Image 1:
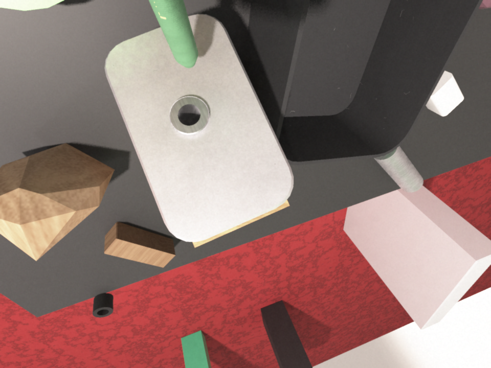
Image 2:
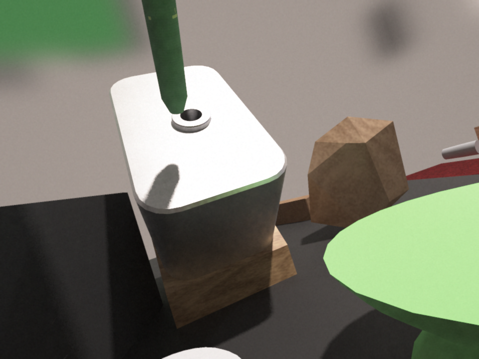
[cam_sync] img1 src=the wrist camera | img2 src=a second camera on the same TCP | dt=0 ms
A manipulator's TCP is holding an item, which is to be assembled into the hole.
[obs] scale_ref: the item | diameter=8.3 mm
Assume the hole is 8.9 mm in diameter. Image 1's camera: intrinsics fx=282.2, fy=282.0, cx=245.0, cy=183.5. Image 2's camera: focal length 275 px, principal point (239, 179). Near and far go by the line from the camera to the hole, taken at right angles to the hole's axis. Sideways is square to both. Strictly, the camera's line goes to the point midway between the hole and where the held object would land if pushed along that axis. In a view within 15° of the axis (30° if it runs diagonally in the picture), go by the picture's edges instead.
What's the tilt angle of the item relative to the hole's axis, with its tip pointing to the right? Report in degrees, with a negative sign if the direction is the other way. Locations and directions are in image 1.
1
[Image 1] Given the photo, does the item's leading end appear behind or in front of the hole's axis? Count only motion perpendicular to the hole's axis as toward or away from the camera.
Behind
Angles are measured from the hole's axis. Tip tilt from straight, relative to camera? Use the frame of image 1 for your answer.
2° away from the camera.
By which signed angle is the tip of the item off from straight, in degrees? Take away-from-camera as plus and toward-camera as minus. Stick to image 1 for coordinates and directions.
+2°
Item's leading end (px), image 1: (188, 61)
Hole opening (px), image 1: (189, 114)
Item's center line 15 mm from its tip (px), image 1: (179, 35)
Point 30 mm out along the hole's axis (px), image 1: (169, 75)
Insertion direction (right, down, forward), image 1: [-0.01, 0.14, 0.99]
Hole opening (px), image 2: (191, 114)
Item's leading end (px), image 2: (176, 110)
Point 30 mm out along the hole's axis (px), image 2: (180, 35)
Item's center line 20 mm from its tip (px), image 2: (166, 47)
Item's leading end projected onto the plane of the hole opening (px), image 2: (181, 138)
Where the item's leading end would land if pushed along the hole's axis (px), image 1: (194, 78)
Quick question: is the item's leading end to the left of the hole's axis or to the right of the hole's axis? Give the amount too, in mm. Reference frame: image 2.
Left, 5 mm
